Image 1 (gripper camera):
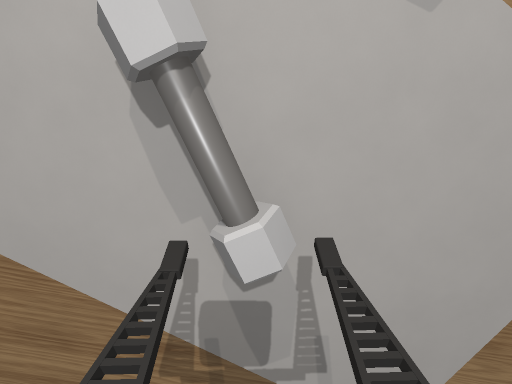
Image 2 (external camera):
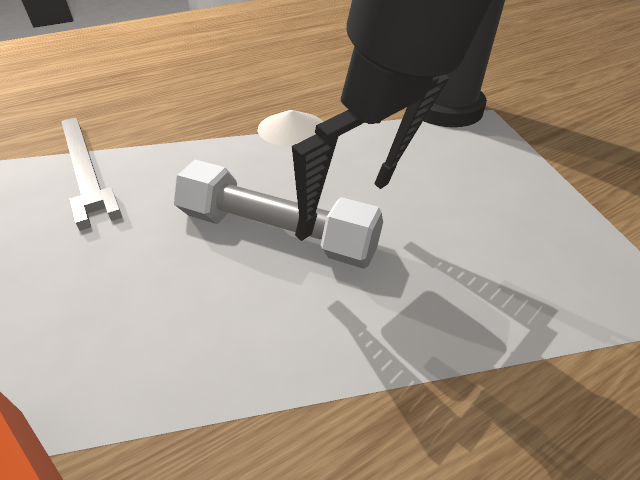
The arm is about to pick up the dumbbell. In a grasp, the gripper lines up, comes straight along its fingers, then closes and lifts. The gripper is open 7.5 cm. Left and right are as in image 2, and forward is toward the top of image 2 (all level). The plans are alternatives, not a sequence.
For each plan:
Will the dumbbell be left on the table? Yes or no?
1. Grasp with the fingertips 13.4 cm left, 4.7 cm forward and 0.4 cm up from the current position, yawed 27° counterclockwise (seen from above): Yes
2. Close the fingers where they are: Yes
